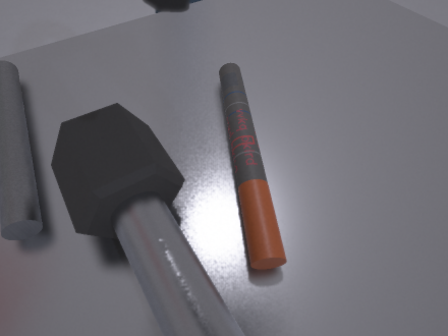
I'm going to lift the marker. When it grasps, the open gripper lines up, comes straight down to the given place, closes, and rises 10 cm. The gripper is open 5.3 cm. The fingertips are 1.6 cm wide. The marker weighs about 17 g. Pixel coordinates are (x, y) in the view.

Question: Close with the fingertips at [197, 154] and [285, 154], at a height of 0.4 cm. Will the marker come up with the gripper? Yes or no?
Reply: Yes
